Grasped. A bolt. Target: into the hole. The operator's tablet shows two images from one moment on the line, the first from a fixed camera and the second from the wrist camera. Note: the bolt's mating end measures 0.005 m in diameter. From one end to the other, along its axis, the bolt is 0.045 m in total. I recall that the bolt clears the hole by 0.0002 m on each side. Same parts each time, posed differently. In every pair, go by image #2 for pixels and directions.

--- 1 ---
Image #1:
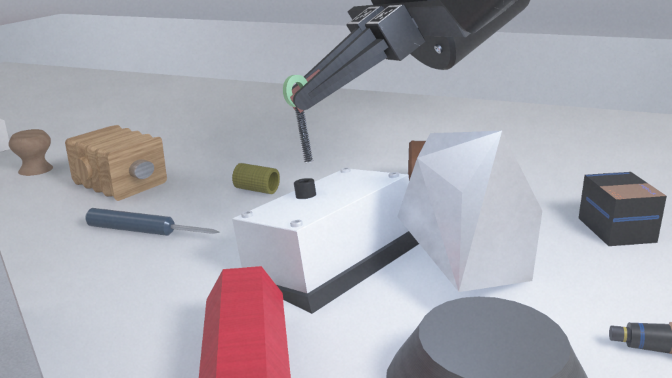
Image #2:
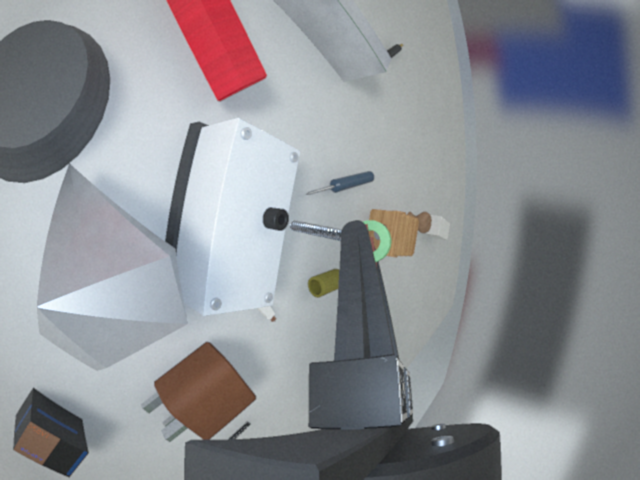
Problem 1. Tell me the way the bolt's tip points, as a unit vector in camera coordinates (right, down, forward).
[-0.85, -0.19, 0.49]

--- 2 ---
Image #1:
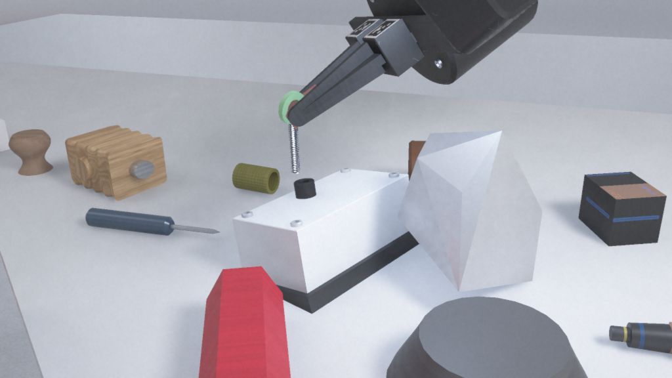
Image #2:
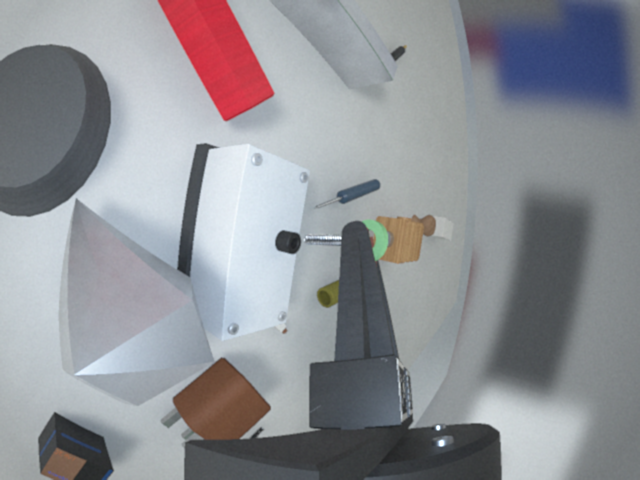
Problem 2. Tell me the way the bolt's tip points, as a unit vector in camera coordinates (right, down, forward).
[-0.66, -0.02, 0.75]

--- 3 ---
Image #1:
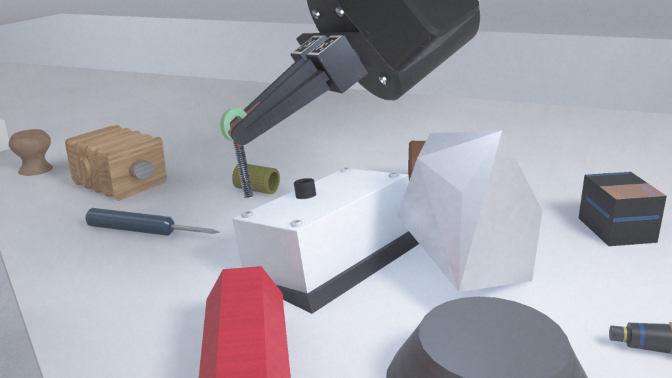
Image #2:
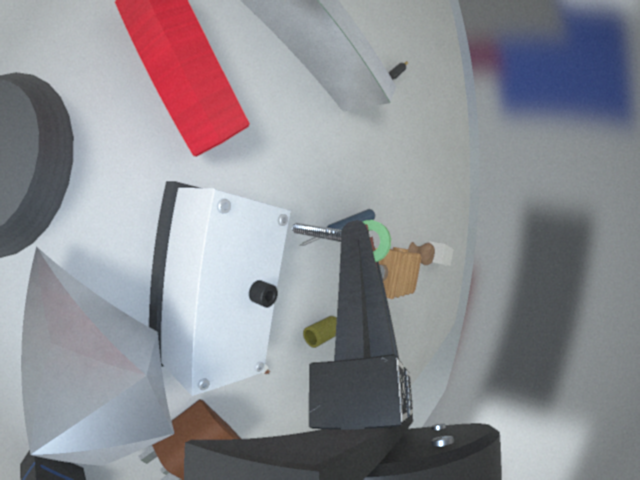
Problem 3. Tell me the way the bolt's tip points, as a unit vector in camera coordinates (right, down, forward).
[-0.83, -0.16, 0.54]

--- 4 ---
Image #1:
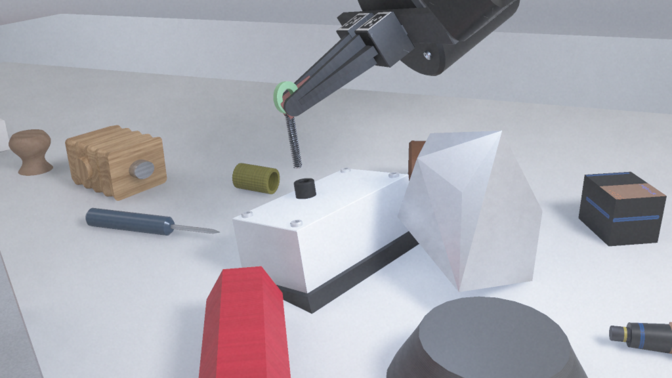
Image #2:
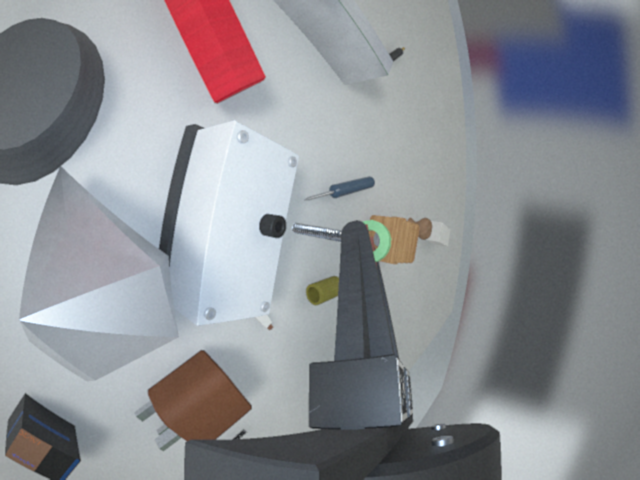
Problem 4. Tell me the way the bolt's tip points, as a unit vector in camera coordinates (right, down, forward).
[-0.83, -0.16, 0.54]

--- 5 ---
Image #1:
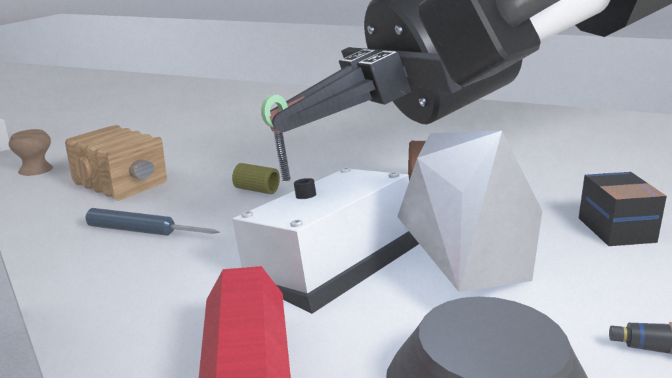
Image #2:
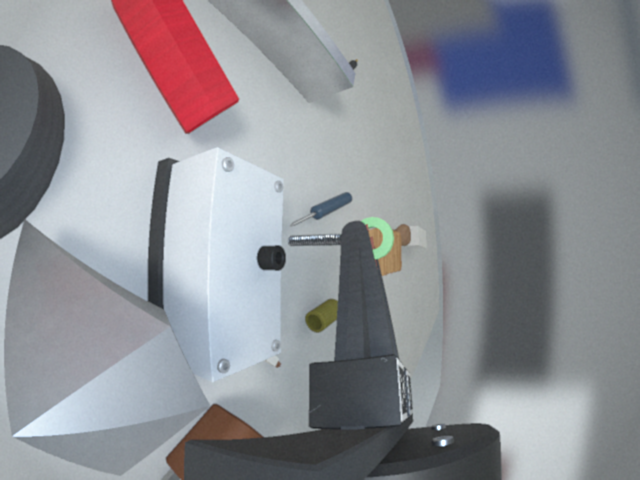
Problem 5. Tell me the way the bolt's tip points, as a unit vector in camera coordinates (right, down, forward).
[-0.90, 0.03, 0.43]

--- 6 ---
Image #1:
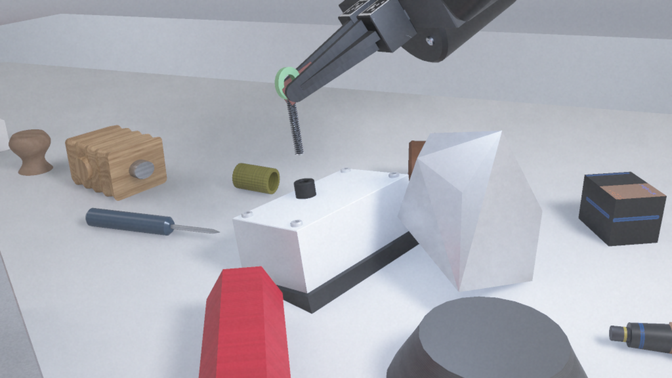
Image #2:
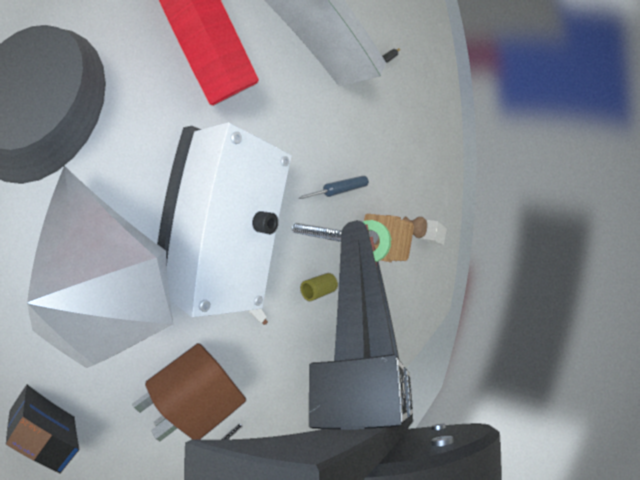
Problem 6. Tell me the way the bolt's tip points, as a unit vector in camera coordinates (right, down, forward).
[-0.83, -0.16, 0.54]
